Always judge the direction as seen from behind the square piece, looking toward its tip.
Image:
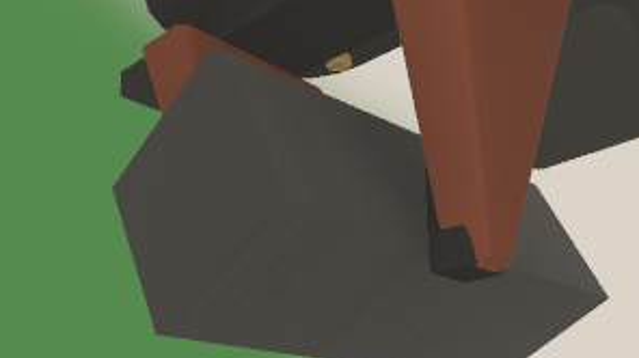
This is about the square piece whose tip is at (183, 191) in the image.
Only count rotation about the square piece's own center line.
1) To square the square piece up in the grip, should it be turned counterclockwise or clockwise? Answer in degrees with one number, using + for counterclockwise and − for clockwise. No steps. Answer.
27
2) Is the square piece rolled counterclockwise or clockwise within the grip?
clockwise
